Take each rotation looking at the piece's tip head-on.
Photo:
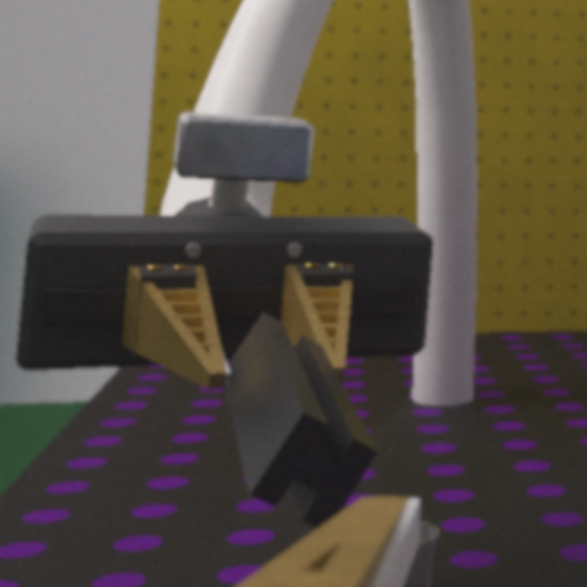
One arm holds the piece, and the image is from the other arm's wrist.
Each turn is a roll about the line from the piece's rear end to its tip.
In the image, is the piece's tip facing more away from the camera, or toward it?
Toward

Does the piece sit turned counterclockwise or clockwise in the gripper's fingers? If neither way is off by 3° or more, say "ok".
Clockwise
